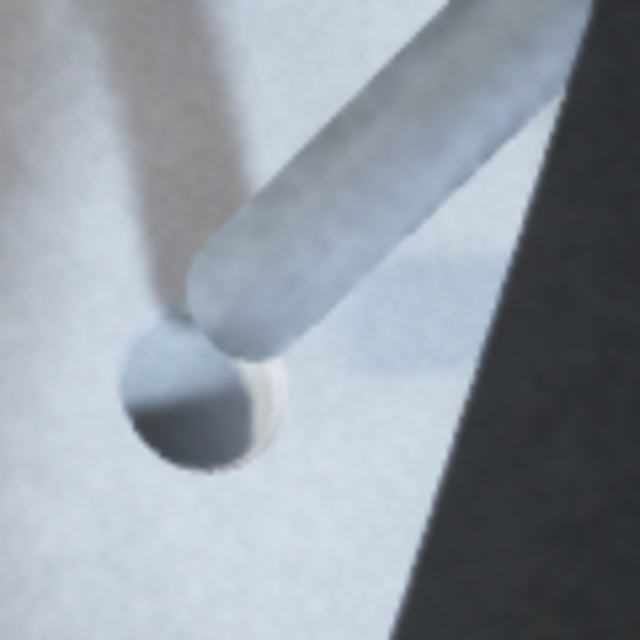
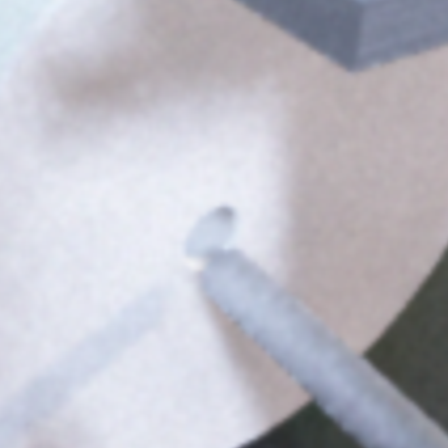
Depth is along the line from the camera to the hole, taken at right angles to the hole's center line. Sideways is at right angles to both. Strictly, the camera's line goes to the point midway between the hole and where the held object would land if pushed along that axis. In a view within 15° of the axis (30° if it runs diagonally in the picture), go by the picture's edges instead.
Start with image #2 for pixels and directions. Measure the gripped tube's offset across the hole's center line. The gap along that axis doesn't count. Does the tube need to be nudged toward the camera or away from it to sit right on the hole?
Toward it
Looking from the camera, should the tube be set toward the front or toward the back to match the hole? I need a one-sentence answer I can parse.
It should be set toward the front.
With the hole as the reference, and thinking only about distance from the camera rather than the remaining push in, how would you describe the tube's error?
Further from the camera than the target
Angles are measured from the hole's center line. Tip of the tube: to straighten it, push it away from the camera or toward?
Toward
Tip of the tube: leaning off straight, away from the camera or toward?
Away
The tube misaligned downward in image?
Yes
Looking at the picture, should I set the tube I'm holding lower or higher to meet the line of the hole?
higher
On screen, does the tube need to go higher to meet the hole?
Yes
